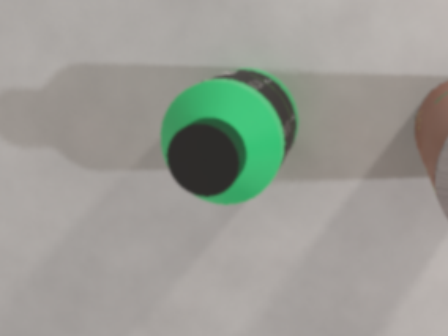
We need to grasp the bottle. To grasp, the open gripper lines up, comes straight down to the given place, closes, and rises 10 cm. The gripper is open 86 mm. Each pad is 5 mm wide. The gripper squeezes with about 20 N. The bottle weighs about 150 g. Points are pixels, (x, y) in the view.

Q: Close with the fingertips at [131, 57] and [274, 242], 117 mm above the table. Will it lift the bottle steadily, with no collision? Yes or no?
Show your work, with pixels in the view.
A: Way in: clear.
The fingers overlap it by 5 mm from their tips.
Width at the pads: 27 mm
Once gripped, the pads press on it head-on.
Weight: about 150 g
Center of mass: [234, 133], 2 mm horizontally from the middle of where it's gripped
The pads can hold that.
Answer: Yes
